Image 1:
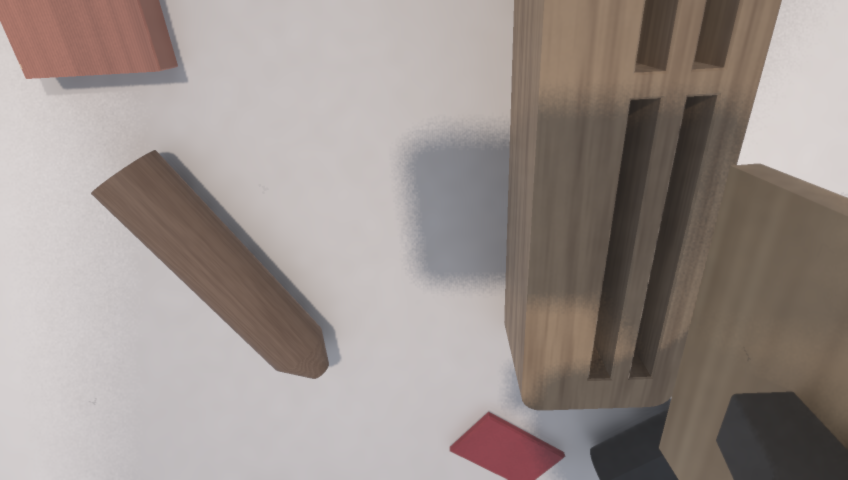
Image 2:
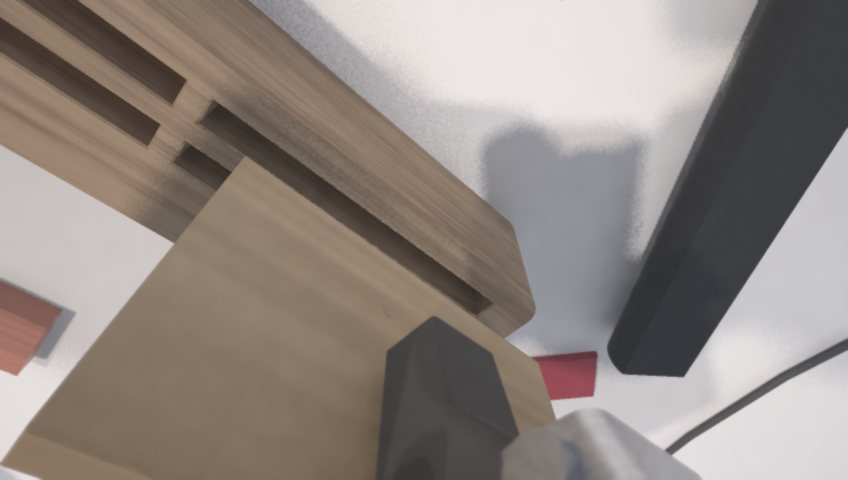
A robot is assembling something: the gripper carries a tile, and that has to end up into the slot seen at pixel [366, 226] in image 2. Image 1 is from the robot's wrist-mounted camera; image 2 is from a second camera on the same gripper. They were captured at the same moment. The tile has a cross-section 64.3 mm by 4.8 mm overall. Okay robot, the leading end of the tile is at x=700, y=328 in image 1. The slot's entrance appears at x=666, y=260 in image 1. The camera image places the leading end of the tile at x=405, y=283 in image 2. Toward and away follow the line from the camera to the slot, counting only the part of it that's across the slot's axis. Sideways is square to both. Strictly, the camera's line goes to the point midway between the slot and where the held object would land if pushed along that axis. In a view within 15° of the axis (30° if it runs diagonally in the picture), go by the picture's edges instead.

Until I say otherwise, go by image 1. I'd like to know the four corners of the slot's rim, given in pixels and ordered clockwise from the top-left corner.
x=687, y=97, x=718, y=95, x=651, y=377, x=629, y=378
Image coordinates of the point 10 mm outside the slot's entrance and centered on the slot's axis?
x=691, y=287
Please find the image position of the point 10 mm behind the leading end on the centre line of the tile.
x=736, y=364
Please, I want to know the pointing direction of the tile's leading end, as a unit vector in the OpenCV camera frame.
[-0.07, -0.45, 0.89]
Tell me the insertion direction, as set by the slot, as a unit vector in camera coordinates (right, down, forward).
[0.01, -0.47, 0.88]
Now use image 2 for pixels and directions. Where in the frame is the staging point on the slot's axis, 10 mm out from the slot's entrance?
x=360, y=259
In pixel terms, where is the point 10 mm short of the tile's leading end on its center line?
x=406, y=323
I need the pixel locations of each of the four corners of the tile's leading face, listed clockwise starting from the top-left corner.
x=245, y=155, x=537, y=361, x=519, y=374, x=228, y=178
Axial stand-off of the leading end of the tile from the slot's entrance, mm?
11.9 mm
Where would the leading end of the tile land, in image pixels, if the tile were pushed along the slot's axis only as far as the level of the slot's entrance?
x=408, y=242
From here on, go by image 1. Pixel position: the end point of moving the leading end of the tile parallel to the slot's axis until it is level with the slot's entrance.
x=670, y=293
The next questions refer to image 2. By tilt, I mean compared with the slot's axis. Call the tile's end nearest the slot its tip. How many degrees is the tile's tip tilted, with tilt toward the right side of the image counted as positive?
-2°
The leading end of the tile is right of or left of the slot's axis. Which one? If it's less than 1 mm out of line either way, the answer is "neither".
right
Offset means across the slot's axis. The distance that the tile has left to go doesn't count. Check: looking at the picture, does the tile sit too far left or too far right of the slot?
Too far right
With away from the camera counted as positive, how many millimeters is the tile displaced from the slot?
2.6 mm
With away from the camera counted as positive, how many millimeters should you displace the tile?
-2.6 mm
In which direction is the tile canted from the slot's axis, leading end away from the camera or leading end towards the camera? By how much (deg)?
away, 4°
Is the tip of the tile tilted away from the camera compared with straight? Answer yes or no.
yes
